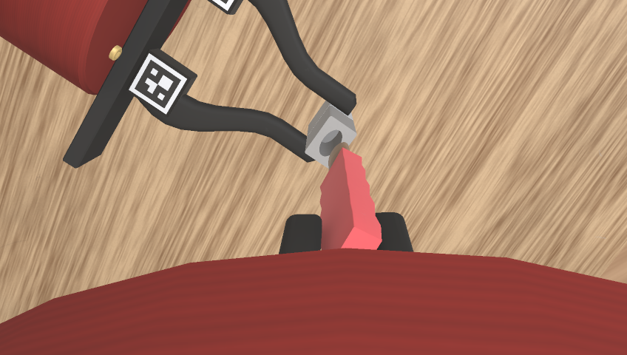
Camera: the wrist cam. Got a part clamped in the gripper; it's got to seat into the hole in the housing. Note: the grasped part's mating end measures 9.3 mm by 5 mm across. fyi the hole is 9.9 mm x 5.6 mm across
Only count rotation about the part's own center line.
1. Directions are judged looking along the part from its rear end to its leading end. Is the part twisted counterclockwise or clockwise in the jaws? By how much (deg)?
Clockwise, 30°
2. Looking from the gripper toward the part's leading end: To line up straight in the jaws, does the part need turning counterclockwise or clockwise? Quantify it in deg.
Counterclockwise, 30°
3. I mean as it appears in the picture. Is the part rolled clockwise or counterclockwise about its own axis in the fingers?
Clockwise
